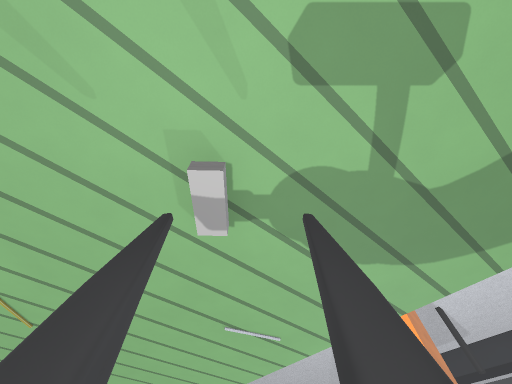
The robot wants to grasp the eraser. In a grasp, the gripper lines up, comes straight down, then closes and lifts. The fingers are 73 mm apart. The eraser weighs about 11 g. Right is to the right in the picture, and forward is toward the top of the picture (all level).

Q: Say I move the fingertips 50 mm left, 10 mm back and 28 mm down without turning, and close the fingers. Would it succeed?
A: No.

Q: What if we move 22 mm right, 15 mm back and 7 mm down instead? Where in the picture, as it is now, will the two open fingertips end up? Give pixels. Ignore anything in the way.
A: (216, 227) and (333, 228)

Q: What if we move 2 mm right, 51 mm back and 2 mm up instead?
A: (189, 276) and (297, 276)
